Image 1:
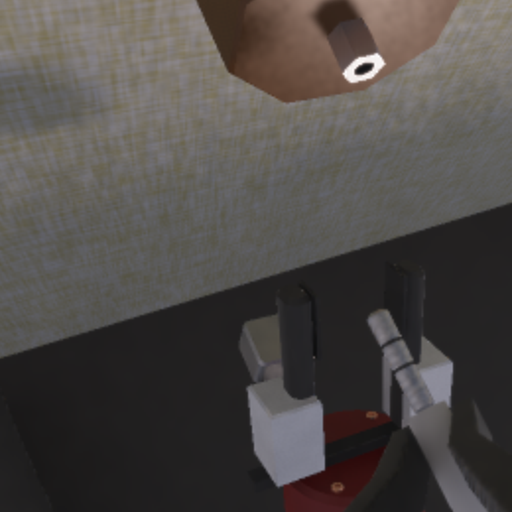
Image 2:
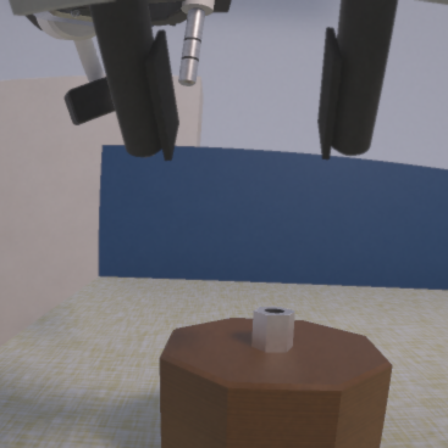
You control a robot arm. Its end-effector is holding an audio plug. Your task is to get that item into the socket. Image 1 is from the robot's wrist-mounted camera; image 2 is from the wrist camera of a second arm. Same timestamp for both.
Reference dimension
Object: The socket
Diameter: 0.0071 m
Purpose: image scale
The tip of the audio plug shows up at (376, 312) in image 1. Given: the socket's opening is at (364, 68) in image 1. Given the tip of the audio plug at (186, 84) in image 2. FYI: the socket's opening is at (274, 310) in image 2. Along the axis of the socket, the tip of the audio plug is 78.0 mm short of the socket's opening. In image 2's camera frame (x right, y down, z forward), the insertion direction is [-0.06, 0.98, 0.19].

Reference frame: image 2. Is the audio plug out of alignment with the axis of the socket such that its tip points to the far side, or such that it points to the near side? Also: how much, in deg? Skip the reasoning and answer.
2° to the near side

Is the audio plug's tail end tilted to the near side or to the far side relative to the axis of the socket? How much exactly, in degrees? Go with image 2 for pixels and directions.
2° to the far side

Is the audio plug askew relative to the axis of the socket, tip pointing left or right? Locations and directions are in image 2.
left

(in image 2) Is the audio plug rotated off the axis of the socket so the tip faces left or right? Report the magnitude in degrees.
2° left

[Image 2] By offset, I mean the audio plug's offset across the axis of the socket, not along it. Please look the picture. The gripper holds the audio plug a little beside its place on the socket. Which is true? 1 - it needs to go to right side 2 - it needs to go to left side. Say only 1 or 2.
1

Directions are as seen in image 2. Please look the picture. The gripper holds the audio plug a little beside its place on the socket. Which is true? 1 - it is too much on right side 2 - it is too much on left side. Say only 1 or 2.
2

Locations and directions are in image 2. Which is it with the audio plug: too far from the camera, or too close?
Too far from the camera, 11.6 mm.

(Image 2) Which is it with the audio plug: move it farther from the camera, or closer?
Move it closer to the camera, 11.6 mm.
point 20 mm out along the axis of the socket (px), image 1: (389, 124)
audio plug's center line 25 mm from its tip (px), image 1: (417, 393)
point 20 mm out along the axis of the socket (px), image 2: (278, 252)
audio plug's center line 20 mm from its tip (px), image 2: (193, 34)
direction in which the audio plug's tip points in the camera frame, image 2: [-0.10, 0.98, 0.15]
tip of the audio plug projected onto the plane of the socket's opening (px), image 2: (176, 299)
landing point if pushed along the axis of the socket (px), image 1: (264, 61)
